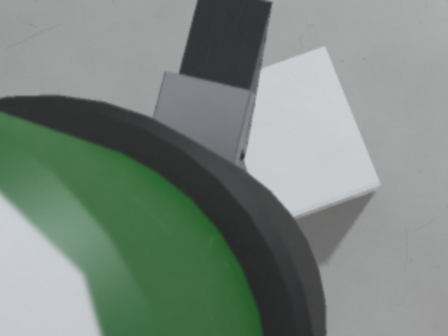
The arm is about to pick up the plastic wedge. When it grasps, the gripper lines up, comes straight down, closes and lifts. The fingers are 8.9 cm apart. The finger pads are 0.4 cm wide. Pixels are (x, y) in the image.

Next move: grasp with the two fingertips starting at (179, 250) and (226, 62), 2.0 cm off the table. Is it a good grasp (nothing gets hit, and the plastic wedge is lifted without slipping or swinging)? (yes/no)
no
